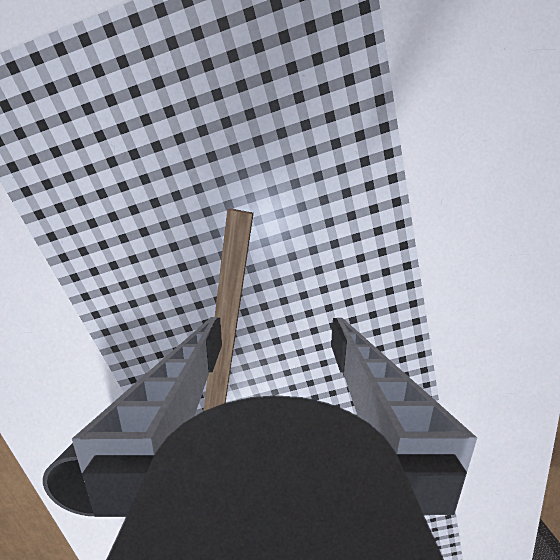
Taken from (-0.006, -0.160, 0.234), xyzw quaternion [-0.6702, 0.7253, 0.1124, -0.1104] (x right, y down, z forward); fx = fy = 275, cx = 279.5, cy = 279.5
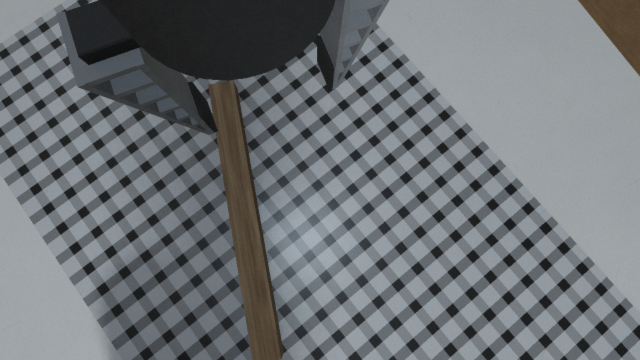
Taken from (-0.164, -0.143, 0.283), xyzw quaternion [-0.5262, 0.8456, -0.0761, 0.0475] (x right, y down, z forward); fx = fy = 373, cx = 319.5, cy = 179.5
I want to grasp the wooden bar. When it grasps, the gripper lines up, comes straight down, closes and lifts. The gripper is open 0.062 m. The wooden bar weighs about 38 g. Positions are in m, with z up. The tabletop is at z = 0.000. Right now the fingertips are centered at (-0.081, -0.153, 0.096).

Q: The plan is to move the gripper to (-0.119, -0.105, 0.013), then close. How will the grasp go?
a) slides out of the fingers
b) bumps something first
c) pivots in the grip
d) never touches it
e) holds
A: e
